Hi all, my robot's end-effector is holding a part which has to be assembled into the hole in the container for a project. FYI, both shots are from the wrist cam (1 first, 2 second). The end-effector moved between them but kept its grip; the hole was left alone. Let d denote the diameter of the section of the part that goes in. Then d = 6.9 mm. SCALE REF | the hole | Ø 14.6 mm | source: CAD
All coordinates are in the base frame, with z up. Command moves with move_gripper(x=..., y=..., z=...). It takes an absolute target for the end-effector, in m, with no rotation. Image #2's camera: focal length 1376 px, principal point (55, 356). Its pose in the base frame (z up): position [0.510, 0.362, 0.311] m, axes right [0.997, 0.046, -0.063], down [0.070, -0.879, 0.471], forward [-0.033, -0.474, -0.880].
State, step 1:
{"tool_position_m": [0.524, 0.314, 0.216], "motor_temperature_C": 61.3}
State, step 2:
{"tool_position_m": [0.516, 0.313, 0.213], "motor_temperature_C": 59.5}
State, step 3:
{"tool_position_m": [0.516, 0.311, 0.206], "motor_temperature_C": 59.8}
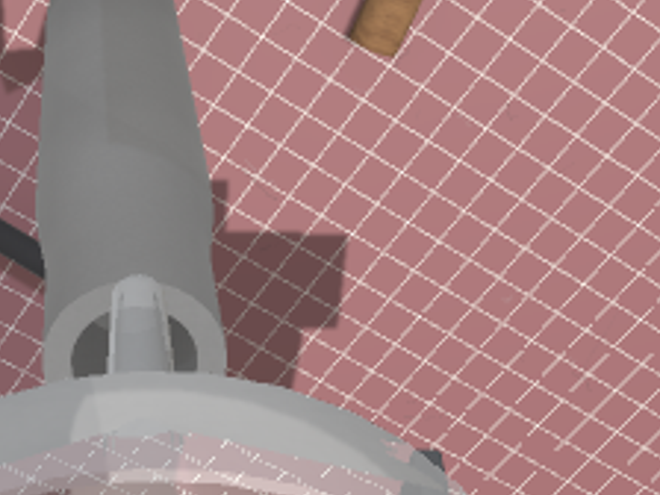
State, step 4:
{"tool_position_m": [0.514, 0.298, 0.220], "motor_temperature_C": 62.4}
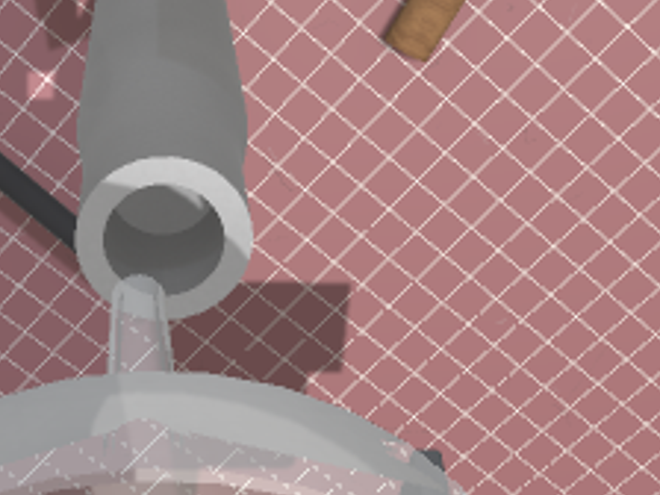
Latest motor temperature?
62.4 C
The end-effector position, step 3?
[0.516, 0.311, 0.206]
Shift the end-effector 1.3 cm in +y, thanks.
move_gripper(x=0.514, y=0.311, z=0.220)
